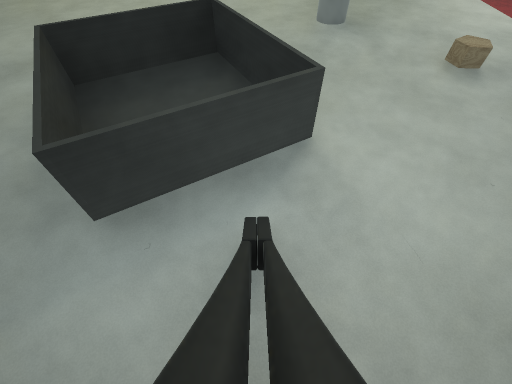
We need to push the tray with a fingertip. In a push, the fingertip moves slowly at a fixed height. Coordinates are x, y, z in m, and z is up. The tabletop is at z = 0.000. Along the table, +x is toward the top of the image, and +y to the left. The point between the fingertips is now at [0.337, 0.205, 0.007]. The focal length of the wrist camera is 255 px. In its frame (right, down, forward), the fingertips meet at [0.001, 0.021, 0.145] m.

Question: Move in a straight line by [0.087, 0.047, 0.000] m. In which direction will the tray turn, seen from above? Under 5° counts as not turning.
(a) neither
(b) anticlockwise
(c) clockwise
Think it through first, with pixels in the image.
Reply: The push goes from [256, 229] to [196, 133].
In the image, it goes mostly up.
The center of mass is at [172, 90]. Projected to the push's height, it's at [175, 102].
The push's line passes through the center of mass.
Pushing up, through the center of mass, slides it with almost no turn.
Answer: a
